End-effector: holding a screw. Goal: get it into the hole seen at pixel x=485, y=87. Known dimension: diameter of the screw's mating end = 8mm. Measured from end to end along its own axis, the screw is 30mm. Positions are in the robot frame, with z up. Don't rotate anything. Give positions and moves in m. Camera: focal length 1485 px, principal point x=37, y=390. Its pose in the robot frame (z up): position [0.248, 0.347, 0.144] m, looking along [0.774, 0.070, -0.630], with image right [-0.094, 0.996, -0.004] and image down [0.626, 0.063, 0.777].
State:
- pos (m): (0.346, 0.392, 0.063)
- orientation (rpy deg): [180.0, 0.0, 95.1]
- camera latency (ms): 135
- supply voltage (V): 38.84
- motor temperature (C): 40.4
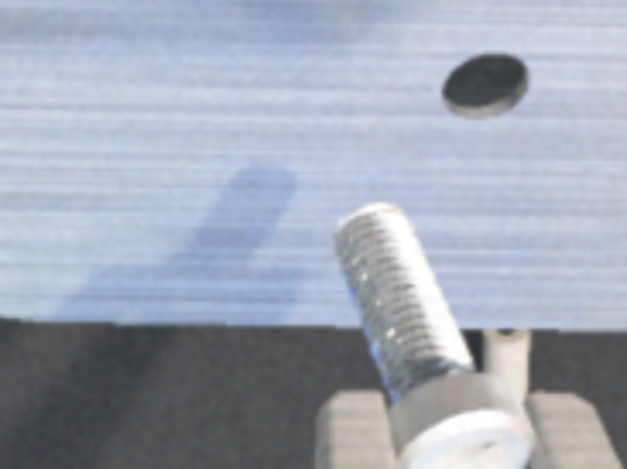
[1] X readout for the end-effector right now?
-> 0.346 m
